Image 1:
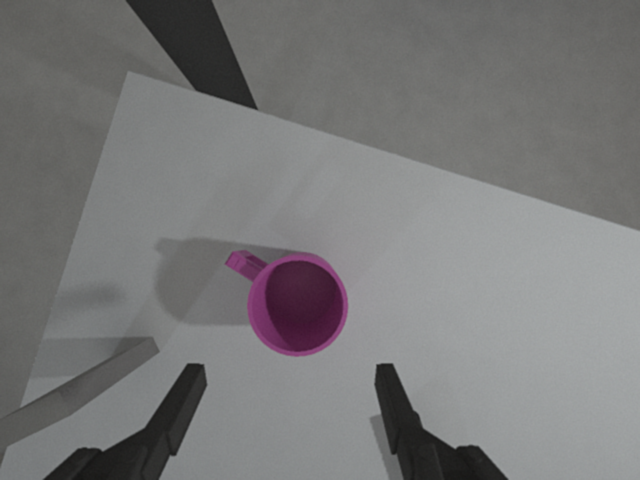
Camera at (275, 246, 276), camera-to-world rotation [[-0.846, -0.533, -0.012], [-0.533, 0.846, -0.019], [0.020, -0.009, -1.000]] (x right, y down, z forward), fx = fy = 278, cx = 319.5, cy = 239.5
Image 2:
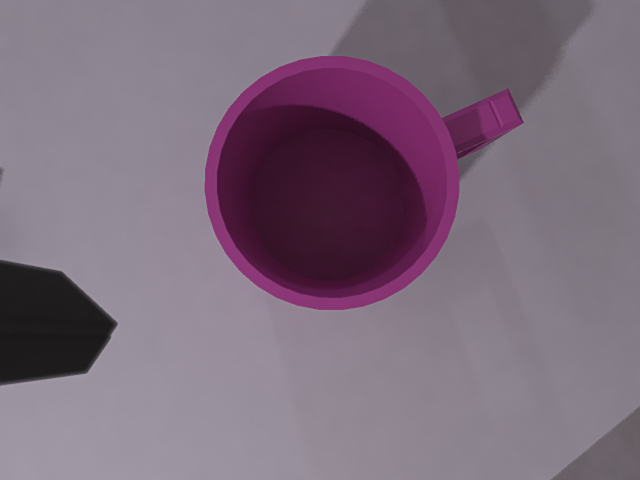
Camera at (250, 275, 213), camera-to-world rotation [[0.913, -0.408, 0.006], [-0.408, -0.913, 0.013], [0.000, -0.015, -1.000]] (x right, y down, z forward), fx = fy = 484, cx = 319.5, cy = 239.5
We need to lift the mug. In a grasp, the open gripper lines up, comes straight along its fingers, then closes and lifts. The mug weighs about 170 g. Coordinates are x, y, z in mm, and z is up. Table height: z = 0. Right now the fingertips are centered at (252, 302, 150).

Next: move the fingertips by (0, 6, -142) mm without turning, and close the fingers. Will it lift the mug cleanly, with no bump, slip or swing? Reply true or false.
true
